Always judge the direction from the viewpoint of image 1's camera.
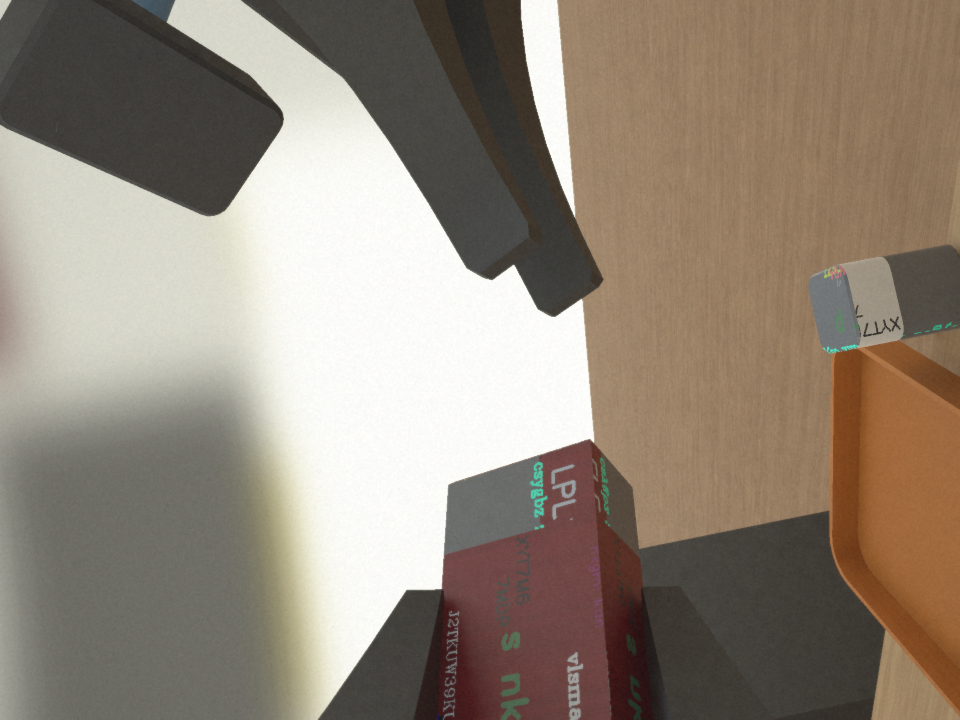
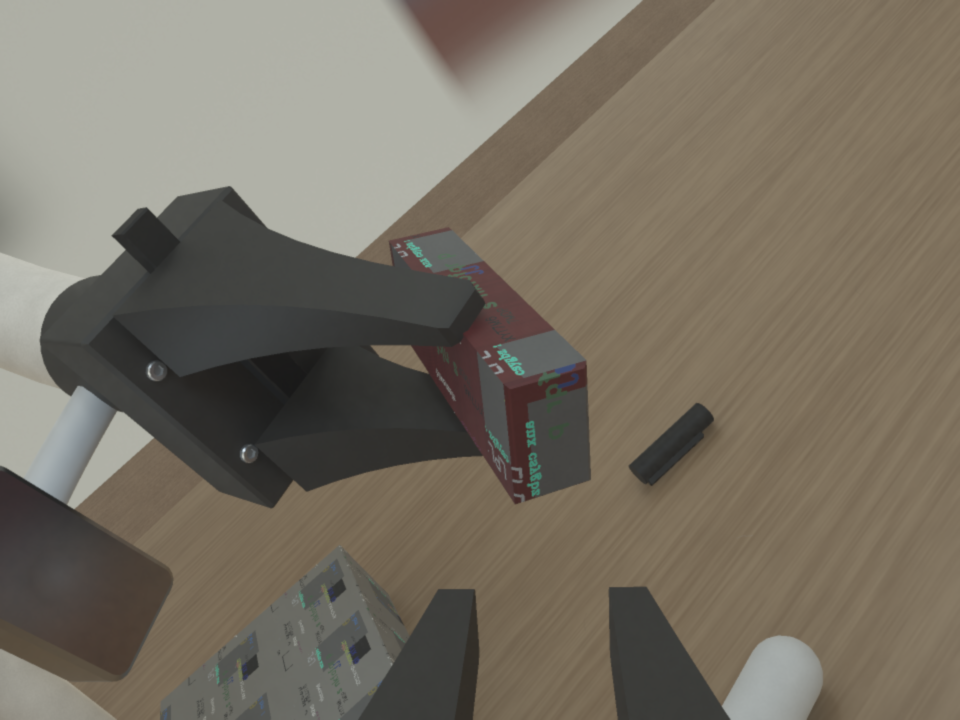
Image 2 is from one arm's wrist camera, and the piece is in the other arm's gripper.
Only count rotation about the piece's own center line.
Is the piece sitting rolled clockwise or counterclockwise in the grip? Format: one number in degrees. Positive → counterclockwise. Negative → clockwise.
+27
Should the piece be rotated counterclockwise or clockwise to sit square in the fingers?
Clockwise
